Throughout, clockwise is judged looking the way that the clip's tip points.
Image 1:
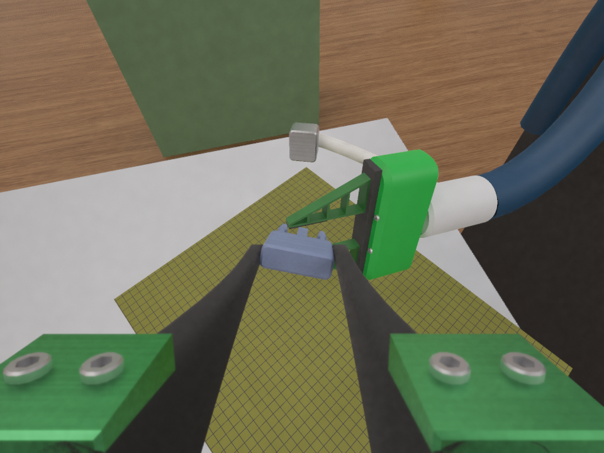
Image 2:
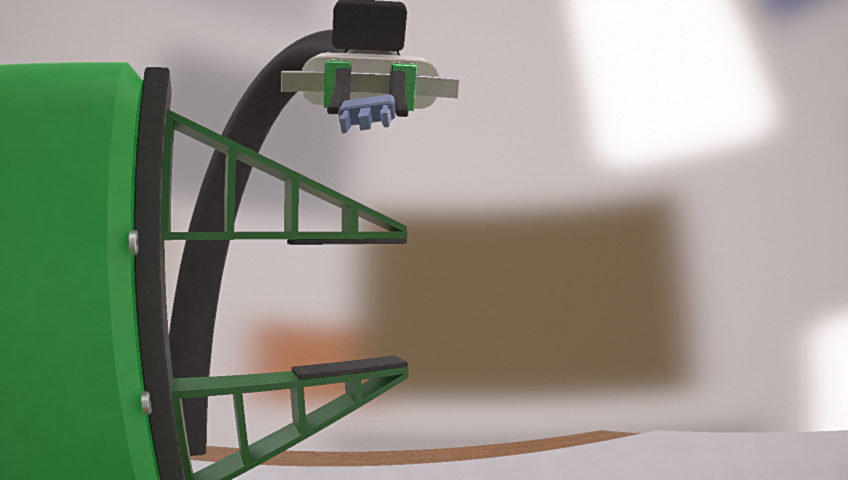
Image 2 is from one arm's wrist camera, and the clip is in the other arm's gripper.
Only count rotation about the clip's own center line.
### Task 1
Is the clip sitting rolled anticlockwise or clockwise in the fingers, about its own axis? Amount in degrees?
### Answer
Clockwise, 11 degrees
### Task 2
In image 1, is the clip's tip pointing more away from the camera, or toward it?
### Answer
Away
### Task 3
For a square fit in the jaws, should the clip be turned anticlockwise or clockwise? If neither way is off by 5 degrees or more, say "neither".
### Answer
Anticlockwise
